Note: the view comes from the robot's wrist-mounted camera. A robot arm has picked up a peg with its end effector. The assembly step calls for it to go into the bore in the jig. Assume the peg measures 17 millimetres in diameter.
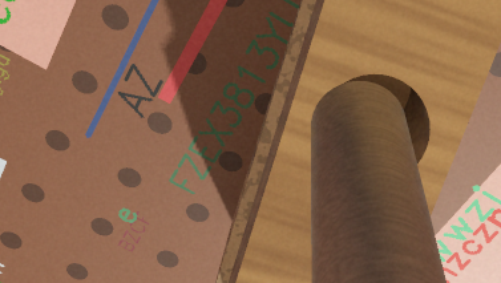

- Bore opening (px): (373, 131)
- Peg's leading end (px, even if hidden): (358, 124)
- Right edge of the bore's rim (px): (430, 131)
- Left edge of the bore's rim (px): (317, 131)
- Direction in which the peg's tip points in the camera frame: [-0.04, -0.54, 0.84]
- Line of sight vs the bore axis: 15 deg
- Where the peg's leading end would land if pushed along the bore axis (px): (356, 110)

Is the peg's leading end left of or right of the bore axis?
Left

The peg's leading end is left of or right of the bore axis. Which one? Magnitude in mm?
3 mm left

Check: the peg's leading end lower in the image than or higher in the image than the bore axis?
Higher

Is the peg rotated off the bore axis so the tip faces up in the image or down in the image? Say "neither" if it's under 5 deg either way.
Up

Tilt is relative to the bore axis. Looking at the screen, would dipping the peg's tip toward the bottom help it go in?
Yes

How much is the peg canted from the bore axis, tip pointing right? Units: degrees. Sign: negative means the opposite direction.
-1
